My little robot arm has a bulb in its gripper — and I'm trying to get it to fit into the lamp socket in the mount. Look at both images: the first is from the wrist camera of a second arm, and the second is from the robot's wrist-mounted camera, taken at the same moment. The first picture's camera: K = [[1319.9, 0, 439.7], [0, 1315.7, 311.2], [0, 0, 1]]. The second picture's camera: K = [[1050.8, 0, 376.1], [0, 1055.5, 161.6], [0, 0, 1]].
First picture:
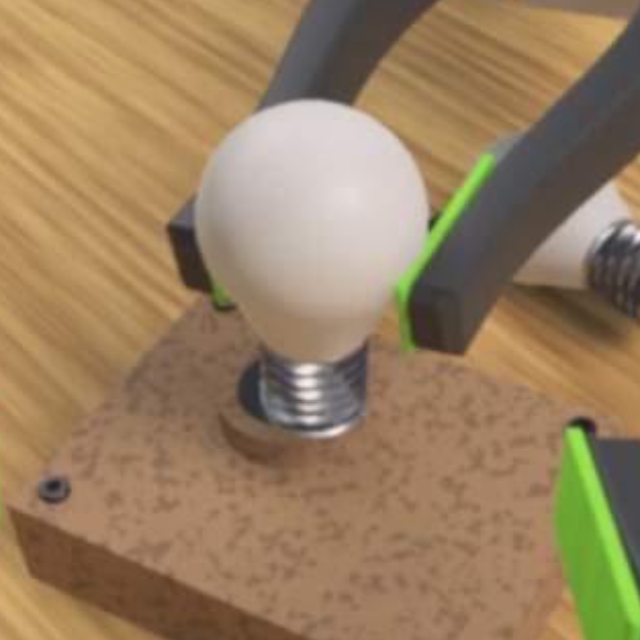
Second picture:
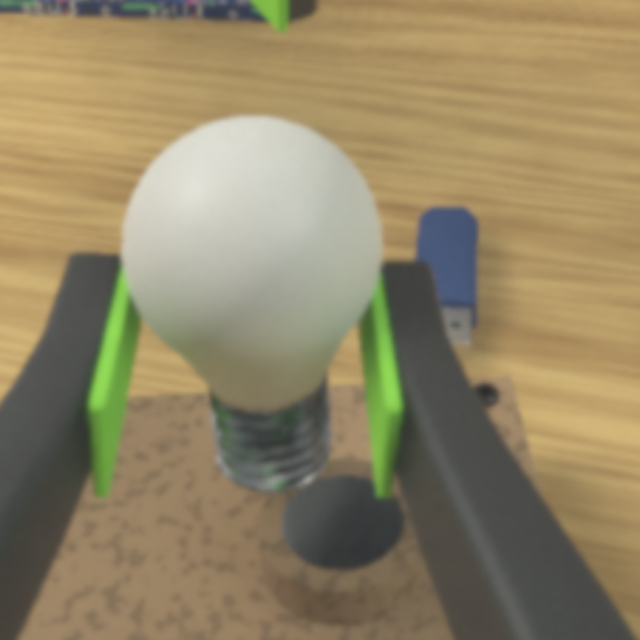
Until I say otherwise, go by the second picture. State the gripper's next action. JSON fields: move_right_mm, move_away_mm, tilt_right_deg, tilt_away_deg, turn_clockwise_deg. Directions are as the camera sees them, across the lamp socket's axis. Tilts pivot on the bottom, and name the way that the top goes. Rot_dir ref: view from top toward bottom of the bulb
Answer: {"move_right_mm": 9.0, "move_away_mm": -7.3, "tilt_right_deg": 1, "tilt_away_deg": 3, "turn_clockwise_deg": 0}
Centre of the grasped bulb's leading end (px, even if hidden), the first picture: [315, 403]
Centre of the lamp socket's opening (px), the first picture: [289, 387]
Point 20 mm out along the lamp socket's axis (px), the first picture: [281, 300]
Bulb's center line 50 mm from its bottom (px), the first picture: [311, 139]
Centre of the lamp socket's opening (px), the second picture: [343, 520]
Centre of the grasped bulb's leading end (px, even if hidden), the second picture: [275, 451]
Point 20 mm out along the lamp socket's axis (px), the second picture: [338, 413]
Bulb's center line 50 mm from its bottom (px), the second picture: [244, 157]
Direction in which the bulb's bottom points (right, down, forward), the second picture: [0.02, 0.85, 0.53]
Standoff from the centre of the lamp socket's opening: 7.2 mm
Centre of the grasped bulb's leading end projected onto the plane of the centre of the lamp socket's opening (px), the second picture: [278, 488]
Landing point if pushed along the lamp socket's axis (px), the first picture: [317, 433]
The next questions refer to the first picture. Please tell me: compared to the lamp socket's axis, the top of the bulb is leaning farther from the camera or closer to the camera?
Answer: Farther
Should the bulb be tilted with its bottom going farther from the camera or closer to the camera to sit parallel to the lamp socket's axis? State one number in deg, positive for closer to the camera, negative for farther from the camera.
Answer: -2
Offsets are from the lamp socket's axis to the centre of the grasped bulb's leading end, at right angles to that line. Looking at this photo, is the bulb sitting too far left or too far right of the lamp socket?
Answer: It's sitting too far right.
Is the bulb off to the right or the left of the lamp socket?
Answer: It's off to the right.
